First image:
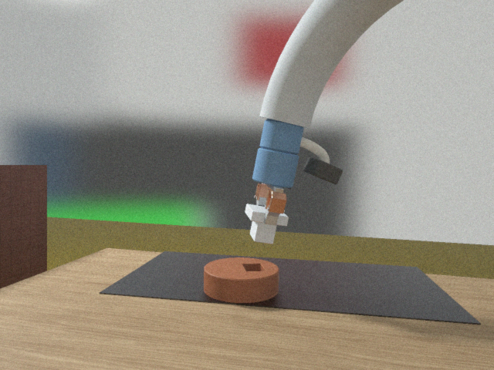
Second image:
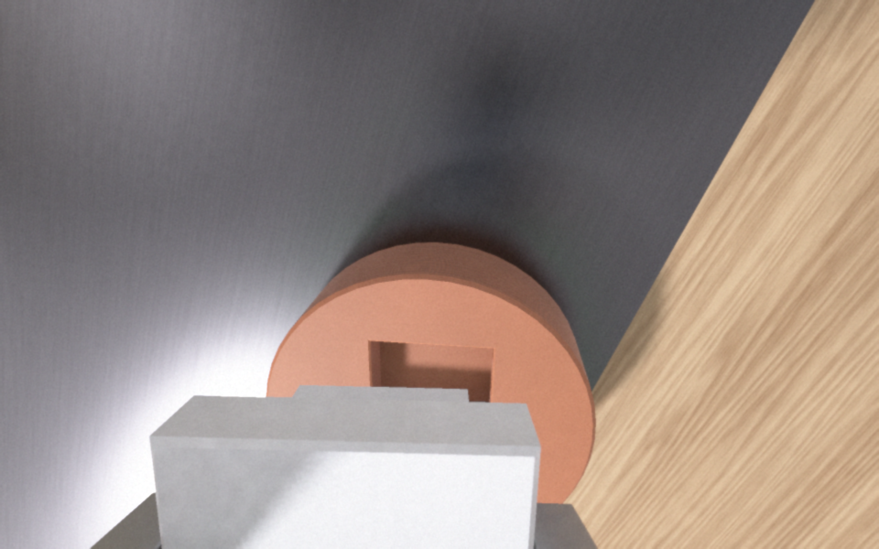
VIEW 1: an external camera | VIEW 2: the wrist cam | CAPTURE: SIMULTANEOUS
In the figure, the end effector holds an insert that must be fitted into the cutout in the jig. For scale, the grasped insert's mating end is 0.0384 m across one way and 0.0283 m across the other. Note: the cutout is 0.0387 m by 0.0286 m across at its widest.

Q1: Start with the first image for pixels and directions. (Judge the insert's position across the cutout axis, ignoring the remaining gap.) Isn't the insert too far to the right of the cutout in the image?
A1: Yes
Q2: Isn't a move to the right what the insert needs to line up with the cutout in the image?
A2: No
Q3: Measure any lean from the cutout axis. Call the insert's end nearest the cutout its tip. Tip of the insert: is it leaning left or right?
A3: Left.
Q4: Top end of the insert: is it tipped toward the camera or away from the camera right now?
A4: toward
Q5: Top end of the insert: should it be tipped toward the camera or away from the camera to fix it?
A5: away
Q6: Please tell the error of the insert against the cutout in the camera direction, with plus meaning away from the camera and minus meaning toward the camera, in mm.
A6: +9 mm
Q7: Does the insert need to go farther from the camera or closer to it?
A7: Closer to the camera, by 9 mm.
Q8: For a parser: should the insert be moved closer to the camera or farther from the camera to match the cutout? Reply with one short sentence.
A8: It should be moved closer to the camera.
